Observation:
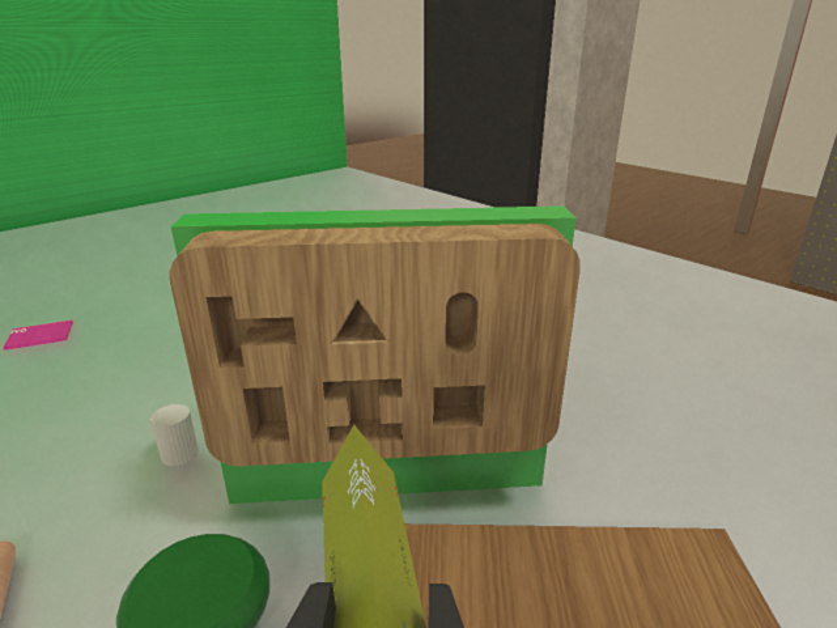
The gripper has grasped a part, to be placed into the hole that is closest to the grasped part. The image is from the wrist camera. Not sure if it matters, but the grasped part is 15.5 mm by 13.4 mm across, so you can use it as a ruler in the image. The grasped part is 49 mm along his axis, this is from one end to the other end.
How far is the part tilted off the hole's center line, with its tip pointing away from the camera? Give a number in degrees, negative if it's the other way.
6

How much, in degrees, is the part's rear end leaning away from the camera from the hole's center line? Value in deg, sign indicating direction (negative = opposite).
-6

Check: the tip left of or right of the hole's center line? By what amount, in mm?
1.0 mm right

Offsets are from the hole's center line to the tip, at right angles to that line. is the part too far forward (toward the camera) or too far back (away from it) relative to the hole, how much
too far forward, 0.8 mm

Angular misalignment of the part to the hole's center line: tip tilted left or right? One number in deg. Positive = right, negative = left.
-6

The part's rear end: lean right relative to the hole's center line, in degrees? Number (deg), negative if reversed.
6

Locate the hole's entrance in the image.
(359, 328)

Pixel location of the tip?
(356, 460)

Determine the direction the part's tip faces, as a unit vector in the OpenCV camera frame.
[-0.19, -0.36, 0.91]

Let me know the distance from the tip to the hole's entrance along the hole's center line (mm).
60.4

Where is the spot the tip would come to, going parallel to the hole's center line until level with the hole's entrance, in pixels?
(362, 326)

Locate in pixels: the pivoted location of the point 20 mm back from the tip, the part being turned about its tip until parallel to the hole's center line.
(353, 534)
